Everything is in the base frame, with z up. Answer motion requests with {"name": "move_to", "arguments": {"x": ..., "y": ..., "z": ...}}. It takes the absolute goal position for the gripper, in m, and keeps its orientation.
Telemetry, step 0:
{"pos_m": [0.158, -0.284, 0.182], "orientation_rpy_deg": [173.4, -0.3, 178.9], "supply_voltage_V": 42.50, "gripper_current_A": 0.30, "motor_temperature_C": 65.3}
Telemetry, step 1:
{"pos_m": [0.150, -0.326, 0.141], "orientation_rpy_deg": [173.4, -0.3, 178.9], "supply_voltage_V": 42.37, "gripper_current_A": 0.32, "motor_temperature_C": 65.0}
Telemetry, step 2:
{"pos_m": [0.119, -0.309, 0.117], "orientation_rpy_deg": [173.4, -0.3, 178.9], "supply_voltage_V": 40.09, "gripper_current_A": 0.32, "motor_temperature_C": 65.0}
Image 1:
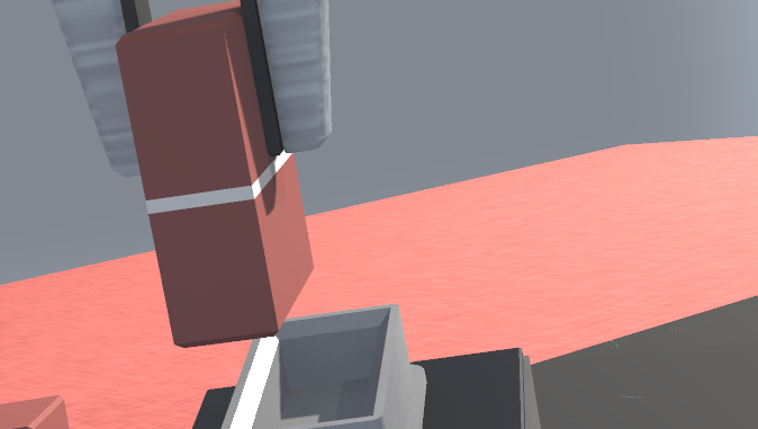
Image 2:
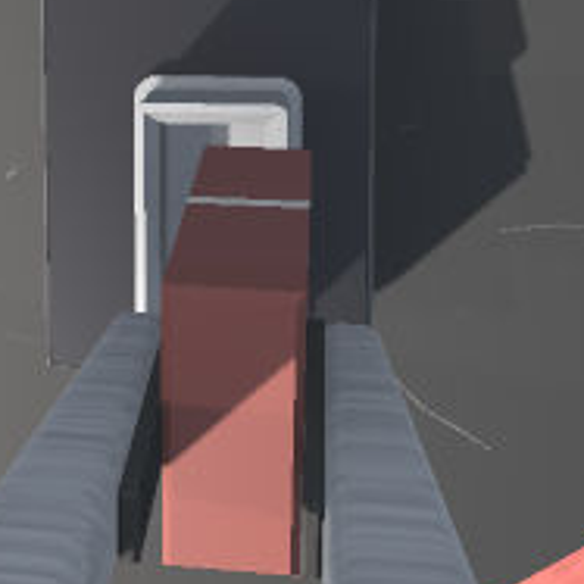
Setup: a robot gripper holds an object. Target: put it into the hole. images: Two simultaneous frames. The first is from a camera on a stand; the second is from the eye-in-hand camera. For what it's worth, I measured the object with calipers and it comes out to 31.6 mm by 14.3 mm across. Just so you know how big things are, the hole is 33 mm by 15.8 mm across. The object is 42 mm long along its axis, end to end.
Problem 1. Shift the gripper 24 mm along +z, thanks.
{"name": "move_to", "arguments": {"x": 0.119, "y": -0.309, "z": 0.141}}
